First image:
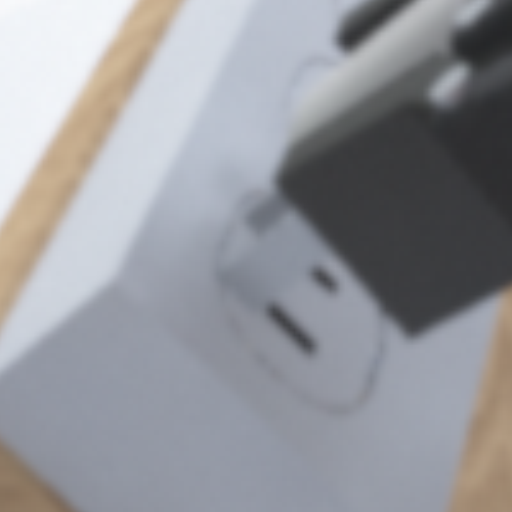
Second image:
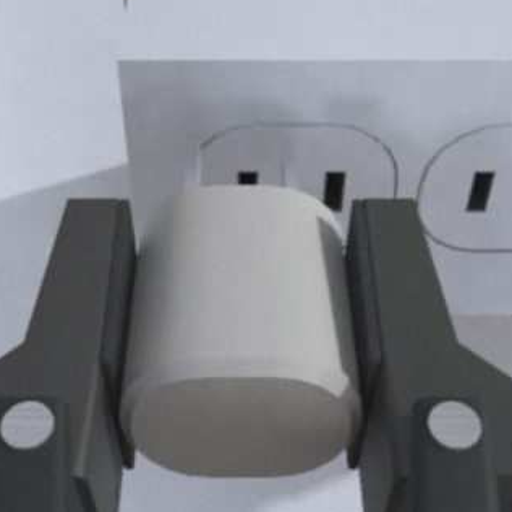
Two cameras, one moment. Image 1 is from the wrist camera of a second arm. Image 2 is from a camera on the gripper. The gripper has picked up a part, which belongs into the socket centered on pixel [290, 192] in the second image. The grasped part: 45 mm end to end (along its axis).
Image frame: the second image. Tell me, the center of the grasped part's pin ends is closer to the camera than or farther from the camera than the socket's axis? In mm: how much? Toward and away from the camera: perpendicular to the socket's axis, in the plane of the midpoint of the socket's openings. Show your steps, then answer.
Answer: The second image: tip at (240, 152), socket at (290, 192)
The first image: tip at (247, 263), socket at (302, 298)
Let g be the gap along the axis, d the offset away from the second image's camera, and s the offset to the right in the second image
s ≈ -6.9 mm
In the second image it looks -5.8 mm out along the axis: 0.66 g + 0.75 d + 0.03 s = -5.8
In the first image it looks -7.0 mm across the axis (down is positive): 0.94 d - 0.35 s = -7.0
Solving: g = 2.9 mm, d = -10.0 mm
Answer: 10.0 mm closer
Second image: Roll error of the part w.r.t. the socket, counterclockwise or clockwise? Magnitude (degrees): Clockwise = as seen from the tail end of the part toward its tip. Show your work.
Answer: Across its tip, its midline runs from (189, 152) to (292, 152)
Matched to the socket, that would run from (189, 152) to (292, 152)
So it's rolled about 0°
Answer: 0 degrees
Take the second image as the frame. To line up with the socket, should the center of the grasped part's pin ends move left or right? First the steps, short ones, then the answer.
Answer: Tip at (240, 152), socket at (290, 192)
Gap along the axis ≈ 2.9 mm
Pushed straight in, it lands at (240, 139)
Its miss has a component of 48.0 px left
Scale that way ≈ 6.98 px/mm
Offset = 48.0 / 6.98 = 6.9 mm
Answer: right
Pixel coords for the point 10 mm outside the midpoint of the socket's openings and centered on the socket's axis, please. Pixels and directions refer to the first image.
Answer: (360, 253)
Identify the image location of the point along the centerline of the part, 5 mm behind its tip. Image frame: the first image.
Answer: (276, 240)
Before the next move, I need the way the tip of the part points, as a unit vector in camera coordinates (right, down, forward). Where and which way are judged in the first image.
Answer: [-0.67, 0.61, 0.43]
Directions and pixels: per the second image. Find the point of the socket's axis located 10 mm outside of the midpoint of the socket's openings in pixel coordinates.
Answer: (293, 239)
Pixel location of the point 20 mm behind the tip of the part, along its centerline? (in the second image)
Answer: (240, 255)
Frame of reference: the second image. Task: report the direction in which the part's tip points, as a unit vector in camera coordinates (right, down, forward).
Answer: [0.00, -0.70, 0.71]
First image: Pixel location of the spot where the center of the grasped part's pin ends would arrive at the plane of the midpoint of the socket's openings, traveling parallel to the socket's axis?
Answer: (230, 277)
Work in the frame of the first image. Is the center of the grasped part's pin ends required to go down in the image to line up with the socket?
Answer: yes
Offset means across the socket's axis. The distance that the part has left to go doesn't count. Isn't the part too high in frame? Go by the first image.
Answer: Yes
